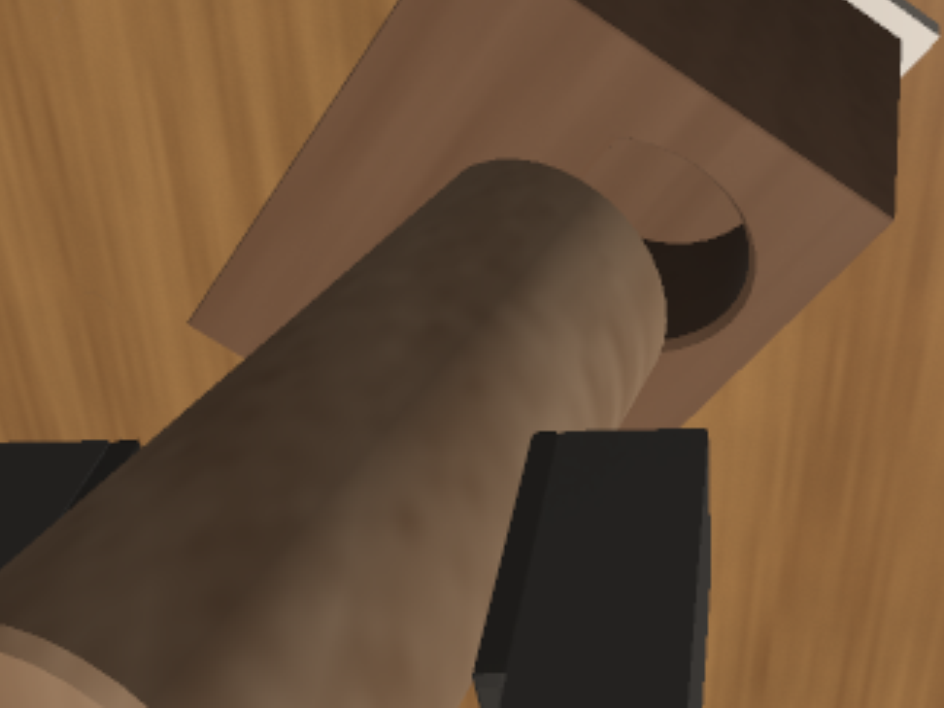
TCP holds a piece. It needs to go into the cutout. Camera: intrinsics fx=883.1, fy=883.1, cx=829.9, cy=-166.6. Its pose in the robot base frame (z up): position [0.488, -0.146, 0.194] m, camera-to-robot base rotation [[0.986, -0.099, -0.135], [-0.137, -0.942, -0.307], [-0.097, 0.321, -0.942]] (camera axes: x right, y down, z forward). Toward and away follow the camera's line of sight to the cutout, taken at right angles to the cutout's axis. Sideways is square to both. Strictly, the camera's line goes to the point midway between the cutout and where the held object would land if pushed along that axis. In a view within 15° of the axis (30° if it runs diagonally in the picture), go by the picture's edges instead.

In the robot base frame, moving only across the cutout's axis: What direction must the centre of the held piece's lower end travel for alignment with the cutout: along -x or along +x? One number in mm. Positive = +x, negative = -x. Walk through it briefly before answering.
Move right ≈ 7.1 mm, along [0.85, -0.53, 0.00]
Move farther from the camera ≈ 2.7 mm, along [-0.53, -0.85, 0.00]
x: 7.1 × 0.85 + 2.7 × -0.53 = 4.6 mm
Answer: 4.6

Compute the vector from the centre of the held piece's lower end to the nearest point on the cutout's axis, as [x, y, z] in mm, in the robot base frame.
[4.6, -6.1, 0.0]

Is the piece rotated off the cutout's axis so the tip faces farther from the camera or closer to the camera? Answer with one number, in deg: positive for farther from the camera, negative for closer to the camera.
3

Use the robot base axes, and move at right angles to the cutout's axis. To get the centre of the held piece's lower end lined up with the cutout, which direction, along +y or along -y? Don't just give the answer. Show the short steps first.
Move right ≈ 7.1 mm, along [0.85, -0.53, 0.00]
Move farther from the camera ≈ 2.7 mm, along [-0.53, -0.85, 0.00]
y: 7.1 × -0.53 + 2.7 × -0.85 = -6.1 mm
Answer: -y

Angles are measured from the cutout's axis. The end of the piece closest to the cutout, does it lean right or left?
It leans right.

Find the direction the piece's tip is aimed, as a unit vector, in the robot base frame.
[0.14, -0.14, -0.98]

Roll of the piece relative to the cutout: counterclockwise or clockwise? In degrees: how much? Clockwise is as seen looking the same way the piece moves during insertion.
counterclockwise, 34 degrees

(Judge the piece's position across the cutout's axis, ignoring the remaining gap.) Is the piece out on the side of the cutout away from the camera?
No

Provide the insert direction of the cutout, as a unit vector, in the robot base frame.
[0.00, 0.00, -1.00]

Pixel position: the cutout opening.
[621, 249]

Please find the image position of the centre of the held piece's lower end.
[541, 282]

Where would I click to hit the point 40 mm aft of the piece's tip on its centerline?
[222, 666]

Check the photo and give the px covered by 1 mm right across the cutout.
7.9

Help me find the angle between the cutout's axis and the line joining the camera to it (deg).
47 degrees

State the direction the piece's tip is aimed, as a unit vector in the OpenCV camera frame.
[0.25, -0.20, 0.95]

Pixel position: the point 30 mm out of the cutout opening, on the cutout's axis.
[520, 492]

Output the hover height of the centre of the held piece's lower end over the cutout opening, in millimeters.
11.0 mm

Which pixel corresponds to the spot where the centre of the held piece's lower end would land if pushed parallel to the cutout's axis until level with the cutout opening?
[576, 212]

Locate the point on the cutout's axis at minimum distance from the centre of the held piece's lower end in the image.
[591, 322]
